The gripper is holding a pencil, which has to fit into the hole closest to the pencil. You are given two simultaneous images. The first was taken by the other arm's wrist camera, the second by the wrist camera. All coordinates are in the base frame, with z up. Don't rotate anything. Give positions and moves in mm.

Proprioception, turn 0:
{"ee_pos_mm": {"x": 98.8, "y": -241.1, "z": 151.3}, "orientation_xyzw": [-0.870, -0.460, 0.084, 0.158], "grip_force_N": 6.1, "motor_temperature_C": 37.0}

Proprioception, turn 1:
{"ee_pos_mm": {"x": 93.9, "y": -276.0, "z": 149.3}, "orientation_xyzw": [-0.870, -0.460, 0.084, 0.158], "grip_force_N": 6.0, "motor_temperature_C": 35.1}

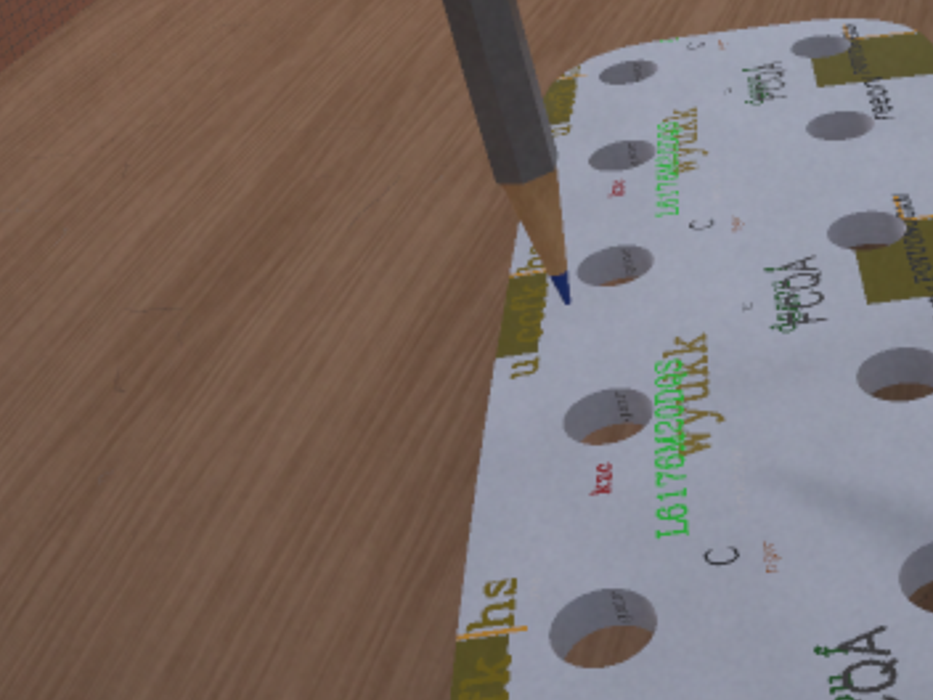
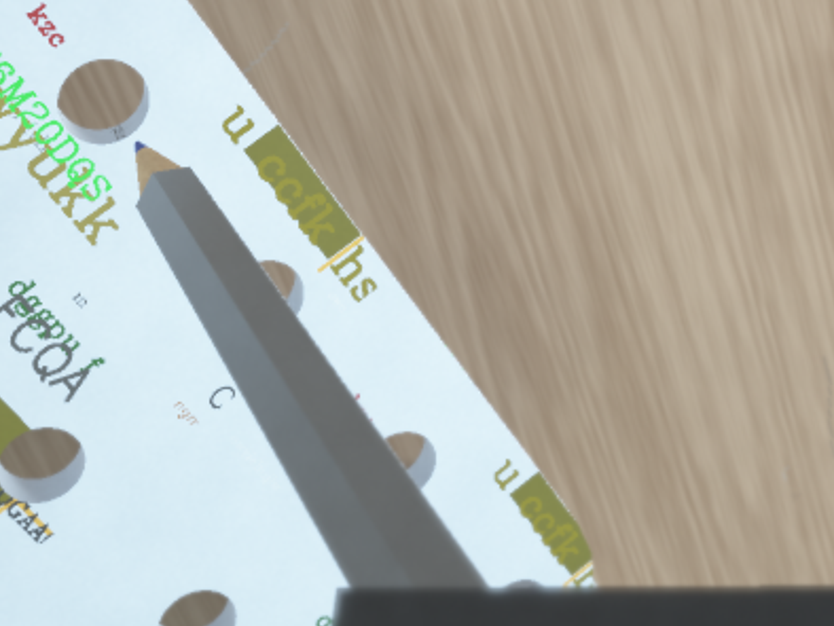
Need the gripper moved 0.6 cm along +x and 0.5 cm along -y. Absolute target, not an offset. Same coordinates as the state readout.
{"x": 99.9, "y": -281.0, "z": 149.3}
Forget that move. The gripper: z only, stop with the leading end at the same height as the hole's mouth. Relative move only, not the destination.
{"x": 0.0, "y": 0.0, "z": -14.7}
